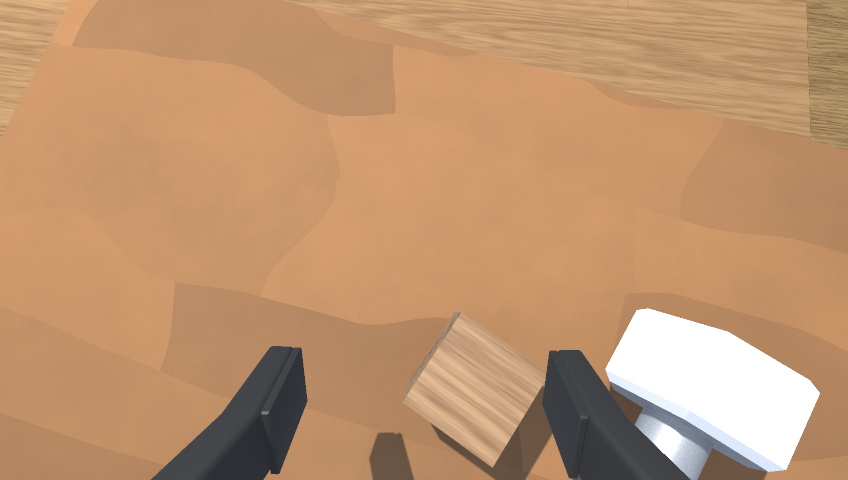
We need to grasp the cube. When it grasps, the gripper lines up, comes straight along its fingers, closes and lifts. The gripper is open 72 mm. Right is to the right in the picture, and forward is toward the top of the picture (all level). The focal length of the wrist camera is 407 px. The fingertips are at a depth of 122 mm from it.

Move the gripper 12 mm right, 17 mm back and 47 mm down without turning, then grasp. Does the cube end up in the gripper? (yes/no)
yes
